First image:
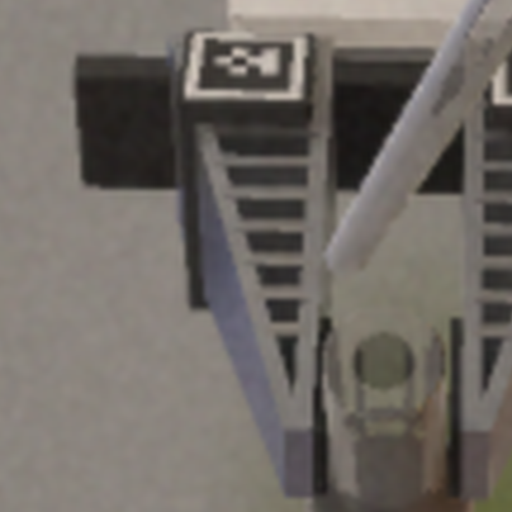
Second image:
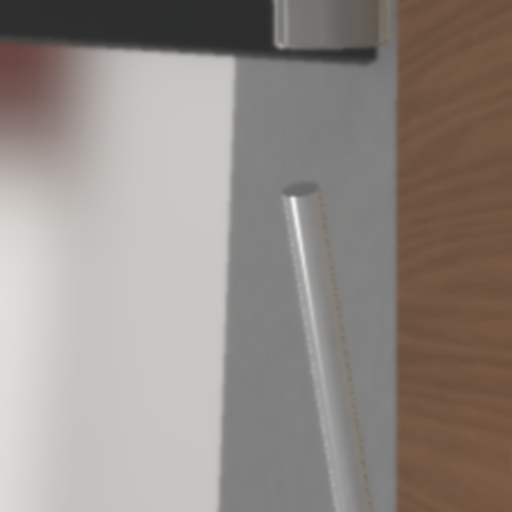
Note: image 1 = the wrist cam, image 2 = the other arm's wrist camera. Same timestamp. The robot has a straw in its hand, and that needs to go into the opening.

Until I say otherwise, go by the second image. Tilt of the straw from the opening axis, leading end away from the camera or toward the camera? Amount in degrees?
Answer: Toward, 13 degrees
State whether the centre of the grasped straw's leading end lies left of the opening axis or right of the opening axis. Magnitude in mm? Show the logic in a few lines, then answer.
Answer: Leading end at [301, 189], opening at [333, 45]
Gap along the axis ≈ 15.7 mm
Pushed straight in, it lands at [299, 48]
Its miss has a component of 34.1 px left
Scale that way ≈ 8.67 px/mm
Offset = 34.1 / 8.67 = 3.9 mm
Answer: Left, 3.9 mm
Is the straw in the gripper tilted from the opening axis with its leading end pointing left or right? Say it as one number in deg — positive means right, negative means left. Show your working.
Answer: Leading end at [301, 189]
30 mm back along its center line: [340, 426]
If it were straight, that would be at [306, 459]
The difference has a component of 35.3 px right
At about 8.72 px/mm, that's 35.3 / 8.72 = 4.0 mm
Its tail end leans asin(4.0 / 30) = 8° that way, so its leading end points left
Answer: -8
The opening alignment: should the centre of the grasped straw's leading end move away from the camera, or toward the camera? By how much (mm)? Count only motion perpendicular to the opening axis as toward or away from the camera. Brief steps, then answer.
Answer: The second image: leading end at [301, 189], opening at [333, 45]
The first image: leading end at [346, 256], opening at [384, 361]
Let g be the gap along the axis, d the offset away from the second image's camera, and s the offset to the right in the second image
s ≈ -3.9 mm
In the second image it looks 16.0 mm out along the axis: 1.0 g - 0.05 d = 16.0
In the first image it looks 11.1 mm out along the axis: 0.35 g - 0.93 d - 0.07 s = 11.1
Solving: g = 15.7 mm, d = -5.7 mm
Answer: Away, 5.7 mm
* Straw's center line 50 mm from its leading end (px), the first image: [404, 162]
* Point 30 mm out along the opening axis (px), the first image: [380, 253]
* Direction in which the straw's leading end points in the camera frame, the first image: [-0.21, 0.16, 0.97]
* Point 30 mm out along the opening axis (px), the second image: [337, 303]
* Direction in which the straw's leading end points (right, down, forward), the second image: [-0.15, -0.97, -0.20]
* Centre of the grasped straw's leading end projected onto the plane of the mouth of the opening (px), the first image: [350, 312]
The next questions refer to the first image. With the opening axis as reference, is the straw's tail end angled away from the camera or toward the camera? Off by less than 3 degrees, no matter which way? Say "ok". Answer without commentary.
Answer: Toward
